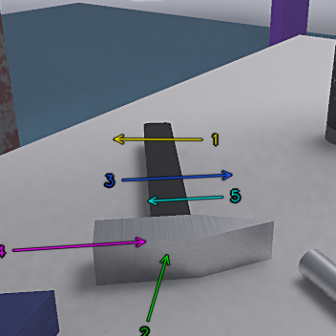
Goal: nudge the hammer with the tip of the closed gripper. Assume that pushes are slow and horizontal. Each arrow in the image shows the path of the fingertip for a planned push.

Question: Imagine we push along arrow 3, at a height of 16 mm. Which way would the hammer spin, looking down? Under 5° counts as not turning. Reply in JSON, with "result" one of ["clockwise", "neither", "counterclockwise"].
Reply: {"result": "clockwise"}
